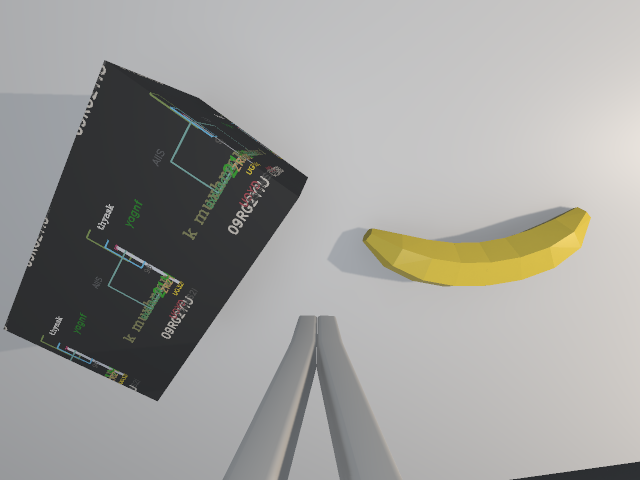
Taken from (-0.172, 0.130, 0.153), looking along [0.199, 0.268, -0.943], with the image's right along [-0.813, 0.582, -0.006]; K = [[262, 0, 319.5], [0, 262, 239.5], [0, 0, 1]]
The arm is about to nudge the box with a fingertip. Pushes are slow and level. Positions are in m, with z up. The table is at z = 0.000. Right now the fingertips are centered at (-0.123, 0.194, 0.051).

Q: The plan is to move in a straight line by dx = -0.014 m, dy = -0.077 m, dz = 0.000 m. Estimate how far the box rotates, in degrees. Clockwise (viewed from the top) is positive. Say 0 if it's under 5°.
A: -28
